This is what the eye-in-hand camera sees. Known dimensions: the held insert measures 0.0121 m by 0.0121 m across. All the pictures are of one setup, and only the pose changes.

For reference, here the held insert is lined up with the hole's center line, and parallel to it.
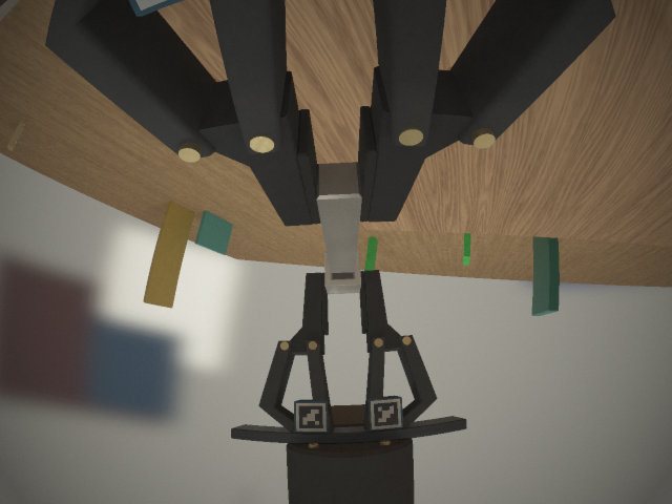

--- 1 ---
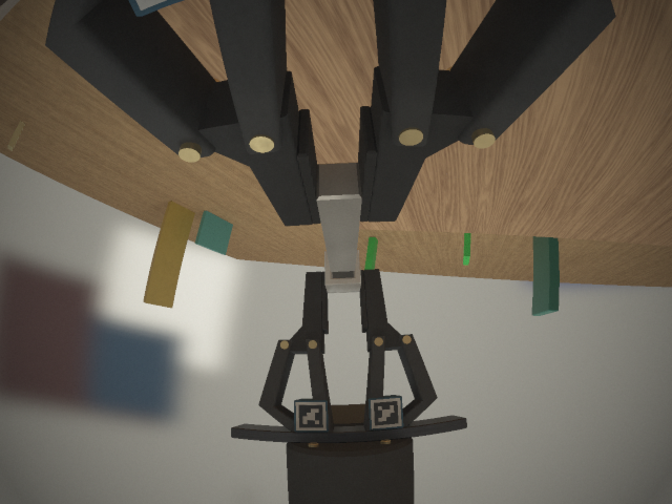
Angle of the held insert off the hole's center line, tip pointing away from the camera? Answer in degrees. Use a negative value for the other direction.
+1
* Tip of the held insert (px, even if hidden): [342, 260]
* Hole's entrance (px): [342, 266]
